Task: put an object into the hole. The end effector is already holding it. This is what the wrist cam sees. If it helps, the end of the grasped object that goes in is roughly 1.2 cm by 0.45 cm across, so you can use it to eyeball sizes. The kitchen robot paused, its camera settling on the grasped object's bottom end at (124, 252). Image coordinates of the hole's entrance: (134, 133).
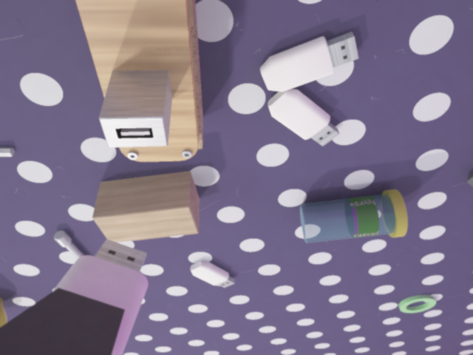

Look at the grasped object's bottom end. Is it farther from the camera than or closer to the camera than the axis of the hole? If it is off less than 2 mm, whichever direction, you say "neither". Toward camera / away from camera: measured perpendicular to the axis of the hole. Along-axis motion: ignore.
farther
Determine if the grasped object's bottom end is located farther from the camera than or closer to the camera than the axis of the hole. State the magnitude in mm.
6 mm farther
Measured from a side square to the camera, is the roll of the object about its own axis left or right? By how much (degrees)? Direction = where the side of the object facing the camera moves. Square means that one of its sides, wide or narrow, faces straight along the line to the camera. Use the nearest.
8° left
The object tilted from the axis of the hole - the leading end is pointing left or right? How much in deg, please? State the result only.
11° right
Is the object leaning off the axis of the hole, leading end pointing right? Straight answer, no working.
yes
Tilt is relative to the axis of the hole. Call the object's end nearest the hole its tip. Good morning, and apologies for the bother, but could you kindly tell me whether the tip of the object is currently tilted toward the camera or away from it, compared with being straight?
Away
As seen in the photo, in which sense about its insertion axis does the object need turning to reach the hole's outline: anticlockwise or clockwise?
anticlockwise
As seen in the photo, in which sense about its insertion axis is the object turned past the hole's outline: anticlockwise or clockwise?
clockwise
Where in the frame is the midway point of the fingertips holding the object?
(82, 326)
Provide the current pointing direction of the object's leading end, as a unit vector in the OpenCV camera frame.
[0.00, -0.31, 0.95]
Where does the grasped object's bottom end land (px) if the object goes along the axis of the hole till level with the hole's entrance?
(141, 147)
